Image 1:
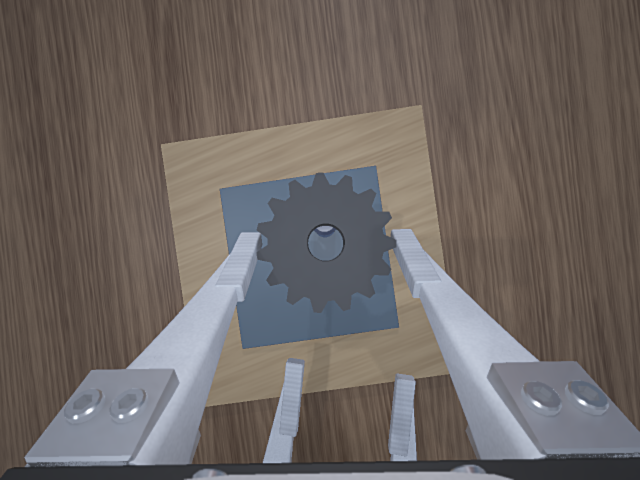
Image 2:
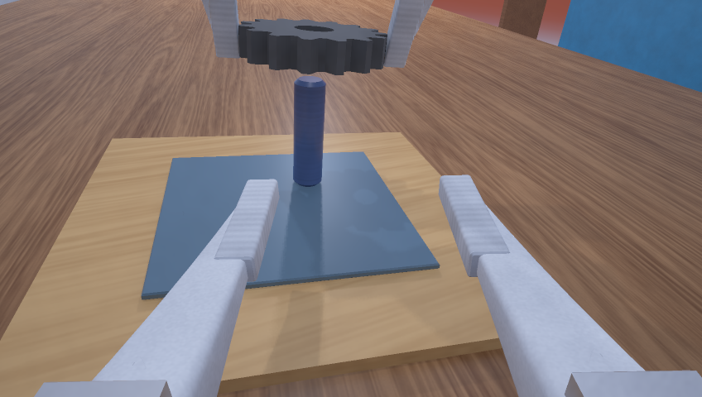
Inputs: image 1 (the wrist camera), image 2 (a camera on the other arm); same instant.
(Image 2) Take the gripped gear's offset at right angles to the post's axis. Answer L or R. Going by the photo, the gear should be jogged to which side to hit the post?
L
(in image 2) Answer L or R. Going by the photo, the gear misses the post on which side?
R
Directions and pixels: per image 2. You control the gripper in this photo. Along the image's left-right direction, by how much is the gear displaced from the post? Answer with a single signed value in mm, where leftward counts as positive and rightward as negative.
-1.0 mm
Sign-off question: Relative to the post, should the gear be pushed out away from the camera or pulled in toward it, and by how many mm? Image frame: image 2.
Out away from the camera, 10.8 mm
